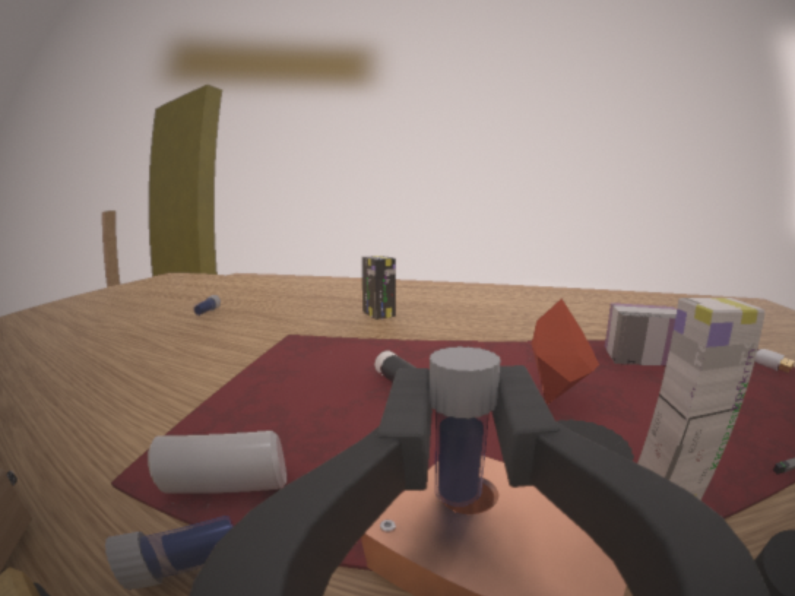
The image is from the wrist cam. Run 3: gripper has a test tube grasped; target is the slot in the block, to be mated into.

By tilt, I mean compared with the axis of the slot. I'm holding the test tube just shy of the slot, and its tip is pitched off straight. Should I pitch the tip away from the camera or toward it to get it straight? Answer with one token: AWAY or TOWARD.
AWAY

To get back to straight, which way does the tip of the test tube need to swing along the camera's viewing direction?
Away from the camera

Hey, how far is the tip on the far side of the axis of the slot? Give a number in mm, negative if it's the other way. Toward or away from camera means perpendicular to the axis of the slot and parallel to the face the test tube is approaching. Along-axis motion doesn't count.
-1

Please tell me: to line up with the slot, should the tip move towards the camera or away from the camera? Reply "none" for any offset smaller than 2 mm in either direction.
none

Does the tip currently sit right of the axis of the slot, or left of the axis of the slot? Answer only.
left

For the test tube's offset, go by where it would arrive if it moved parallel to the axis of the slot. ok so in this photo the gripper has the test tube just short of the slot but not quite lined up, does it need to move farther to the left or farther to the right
farther to the right

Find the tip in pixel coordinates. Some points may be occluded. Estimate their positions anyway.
[457, 492]

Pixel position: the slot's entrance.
[469, 493]

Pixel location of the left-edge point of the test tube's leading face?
[436, 491]

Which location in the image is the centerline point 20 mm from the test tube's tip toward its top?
[461, 439]

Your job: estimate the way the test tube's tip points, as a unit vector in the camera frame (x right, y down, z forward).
[-0.02, 0.99, 0.14]

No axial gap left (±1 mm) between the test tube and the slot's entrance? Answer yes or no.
yes

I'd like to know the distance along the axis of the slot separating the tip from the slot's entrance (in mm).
1 mm

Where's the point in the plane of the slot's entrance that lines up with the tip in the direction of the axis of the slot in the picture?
[457, 494]

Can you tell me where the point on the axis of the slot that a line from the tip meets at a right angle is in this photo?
[469, 491]
